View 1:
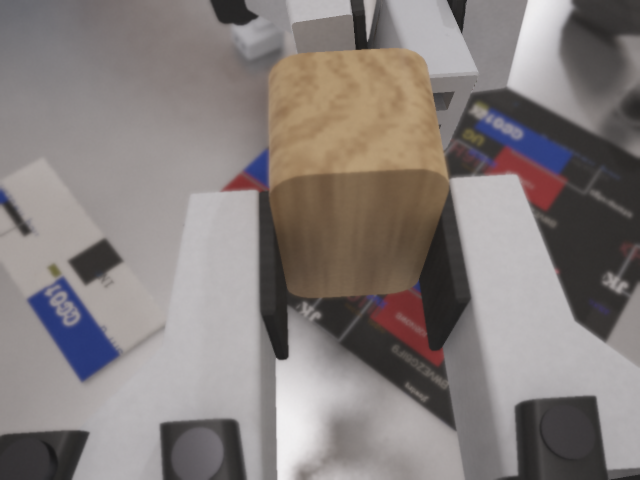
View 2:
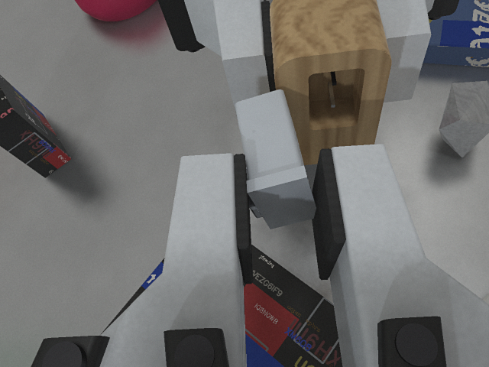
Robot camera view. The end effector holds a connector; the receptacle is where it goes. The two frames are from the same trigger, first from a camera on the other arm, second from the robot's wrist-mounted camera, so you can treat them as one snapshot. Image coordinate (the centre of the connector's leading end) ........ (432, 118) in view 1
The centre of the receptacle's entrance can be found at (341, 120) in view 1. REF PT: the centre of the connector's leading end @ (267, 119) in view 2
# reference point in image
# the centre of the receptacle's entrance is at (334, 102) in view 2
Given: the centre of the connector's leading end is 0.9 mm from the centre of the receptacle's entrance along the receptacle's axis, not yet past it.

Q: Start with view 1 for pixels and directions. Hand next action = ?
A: Swing the connector's rear end 8° to the right, pivoting on its leading end. Twist it 7° clockwise, as seen from its rear end. Move the connector 11.7 mm to the left and 3.7 mm toward the viewer. Then guide it straight in.
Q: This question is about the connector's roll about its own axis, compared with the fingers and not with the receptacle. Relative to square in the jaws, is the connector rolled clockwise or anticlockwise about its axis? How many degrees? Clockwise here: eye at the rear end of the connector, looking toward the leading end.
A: anticlockwise, 12°
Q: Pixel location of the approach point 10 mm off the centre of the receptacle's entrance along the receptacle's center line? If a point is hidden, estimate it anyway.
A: (336, 62)
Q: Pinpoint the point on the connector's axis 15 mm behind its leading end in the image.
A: (404, 40)
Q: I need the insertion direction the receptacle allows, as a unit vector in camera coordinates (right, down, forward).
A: [0.05, 0.89, -0.46]
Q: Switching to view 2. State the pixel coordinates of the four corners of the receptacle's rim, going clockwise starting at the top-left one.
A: (308, 74), (365, 67), (357, 125), (309, 130)
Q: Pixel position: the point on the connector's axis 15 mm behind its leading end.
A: (283, 192)
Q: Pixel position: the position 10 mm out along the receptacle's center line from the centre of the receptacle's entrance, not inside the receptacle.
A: (342, 149)
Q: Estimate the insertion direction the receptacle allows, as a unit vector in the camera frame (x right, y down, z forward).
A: [-0.02, -0.88, 0.48]
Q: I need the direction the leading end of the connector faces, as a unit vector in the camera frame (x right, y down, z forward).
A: [-0.15, -0.87, 0.46]
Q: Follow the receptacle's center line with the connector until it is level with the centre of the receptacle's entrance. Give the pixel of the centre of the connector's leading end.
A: (267, 115)
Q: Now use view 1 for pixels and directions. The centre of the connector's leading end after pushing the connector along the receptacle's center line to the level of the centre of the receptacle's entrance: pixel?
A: (433, 123)
